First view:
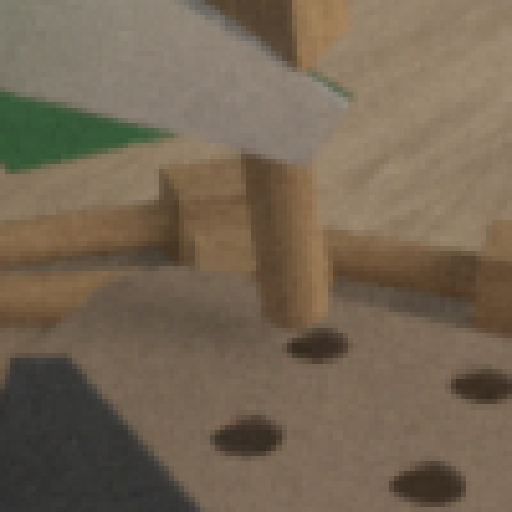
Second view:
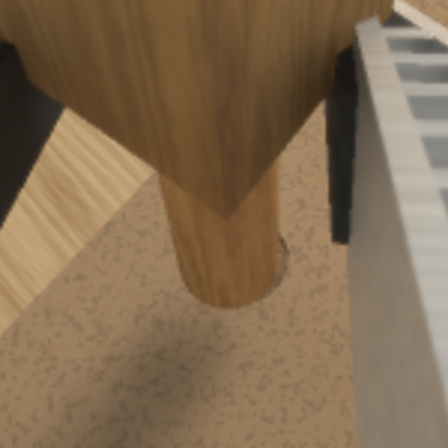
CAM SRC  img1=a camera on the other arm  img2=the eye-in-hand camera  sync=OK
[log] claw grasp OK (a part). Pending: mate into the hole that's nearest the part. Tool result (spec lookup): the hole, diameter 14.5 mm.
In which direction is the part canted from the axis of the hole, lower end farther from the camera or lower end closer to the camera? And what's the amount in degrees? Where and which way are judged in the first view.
farther, 1°
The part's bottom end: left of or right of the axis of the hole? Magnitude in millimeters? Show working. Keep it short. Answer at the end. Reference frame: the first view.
Lower end at (296, 316), hole at (315, 344)
Gap along the axis ≈ 6.6 mm
Pushed straight in, it lands at (295, 343)
Its miss has a component of 20.3 px left
Scale that way ≈ 4.73 px/mm
Offset = 20.3 / 4.73 = 4.3 mm
So: left, 4.3 mm
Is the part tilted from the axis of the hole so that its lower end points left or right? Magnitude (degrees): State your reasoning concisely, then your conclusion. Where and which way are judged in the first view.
Lower end at (296, 316)
50 mm back along its center line: (269, 96)
If it were straight, that would be at (304, 93)
The difference has a component of 35.1 px left
At about 5.21 px/mm, that's 35.1 / 5.21 = 6.7 mm
Its top leans asin(6.7 / 50) = 8° that way, so its lower end points right
So: right, 8°
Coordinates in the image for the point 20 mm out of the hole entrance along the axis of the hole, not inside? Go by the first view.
(319, 260)
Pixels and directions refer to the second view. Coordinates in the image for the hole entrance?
(239, 258)
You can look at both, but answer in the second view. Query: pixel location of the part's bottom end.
(230, 263)
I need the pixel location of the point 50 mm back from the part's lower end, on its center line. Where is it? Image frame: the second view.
(209, 90)
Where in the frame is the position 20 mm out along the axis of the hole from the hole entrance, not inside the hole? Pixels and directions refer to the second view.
(237, 186)
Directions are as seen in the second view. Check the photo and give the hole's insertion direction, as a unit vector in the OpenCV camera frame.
[-0.02, 0.68, 0.73]
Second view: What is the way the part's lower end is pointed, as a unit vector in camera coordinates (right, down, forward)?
[-0.01, 0.58, 0.82]
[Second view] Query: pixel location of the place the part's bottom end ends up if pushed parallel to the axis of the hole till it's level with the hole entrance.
(231, 285)
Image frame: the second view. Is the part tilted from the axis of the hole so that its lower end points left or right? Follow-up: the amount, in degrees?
right, 1°
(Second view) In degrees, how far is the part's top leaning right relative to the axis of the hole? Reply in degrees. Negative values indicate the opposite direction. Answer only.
-1
